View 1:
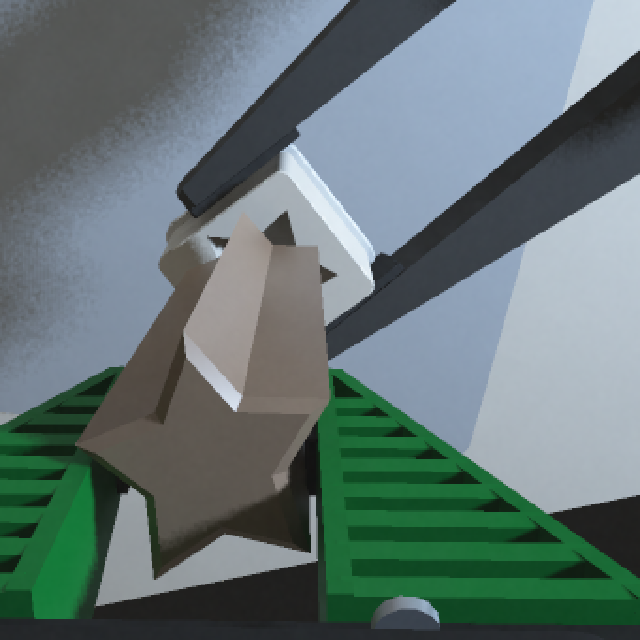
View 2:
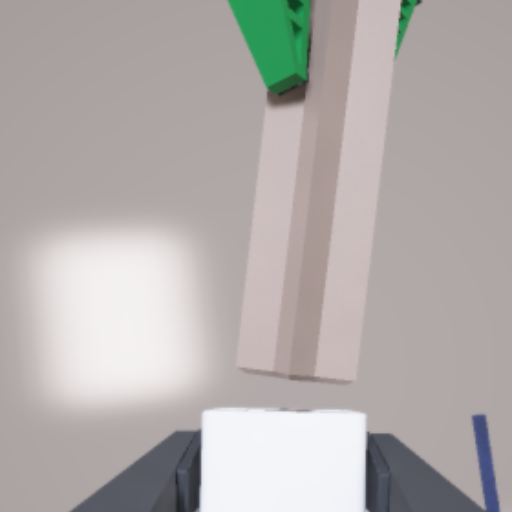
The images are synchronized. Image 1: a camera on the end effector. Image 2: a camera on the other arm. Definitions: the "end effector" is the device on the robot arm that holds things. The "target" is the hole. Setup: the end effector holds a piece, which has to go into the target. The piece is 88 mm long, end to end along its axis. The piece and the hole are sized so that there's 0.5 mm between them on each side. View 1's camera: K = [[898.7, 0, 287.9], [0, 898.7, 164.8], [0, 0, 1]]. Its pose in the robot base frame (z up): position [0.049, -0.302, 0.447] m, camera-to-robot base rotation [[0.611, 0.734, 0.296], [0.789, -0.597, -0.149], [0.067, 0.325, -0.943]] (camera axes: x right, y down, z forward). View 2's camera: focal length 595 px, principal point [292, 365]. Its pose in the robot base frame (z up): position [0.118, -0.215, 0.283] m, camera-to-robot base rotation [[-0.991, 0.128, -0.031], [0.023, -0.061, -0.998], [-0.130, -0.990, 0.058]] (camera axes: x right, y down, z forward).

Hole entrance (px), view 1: [266, 276]
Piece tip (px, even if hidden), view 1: [256, 278]
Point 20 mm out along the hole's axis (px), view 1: [262, 311]
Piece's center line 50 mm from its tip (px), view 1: [237, 353]
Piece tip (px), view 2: [296, 378]
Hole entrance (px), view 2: [284, 410]
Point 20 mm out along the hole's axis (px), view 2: [286, 320]
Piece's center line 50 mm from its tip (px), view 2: [323, 152]
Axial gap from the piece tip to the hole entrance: 7.0 mm
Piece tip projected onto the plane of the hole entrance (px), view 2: [296, 410]
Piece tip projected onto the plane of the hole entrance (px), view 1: [258, 266]

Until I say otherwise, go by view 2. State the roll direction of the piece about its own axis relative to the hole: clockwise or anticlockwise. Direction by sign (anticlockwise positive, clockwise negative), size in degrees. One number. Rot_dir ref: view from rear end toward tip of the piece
28

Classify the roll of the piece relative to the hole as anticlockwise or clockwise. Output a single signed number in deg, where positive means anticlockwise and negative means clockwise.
28

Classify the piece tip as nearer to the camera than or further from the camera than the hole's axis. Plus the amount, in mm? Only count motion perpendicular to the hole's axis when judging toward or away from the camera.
Further, 0.1 mm

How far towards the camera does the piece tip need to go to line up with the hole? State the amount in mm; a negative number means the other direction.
0.1

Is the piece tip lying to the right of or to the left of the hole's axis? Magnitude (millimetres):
Right, 2.5 mm

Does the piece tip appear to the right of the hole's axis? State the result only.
Yes

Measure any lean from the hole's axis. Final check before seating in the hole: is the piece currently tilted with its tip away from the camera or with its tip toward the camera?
It is tilted with its tip 4° away from the camera.

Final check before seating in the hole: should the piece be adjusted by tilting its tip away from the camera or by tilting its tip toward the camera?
It should be adjusted by tilting its tip 4° toward the camera.

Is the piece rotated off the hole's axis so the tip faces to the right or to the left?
Left

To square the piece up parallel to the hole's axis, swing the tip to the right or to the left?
Right
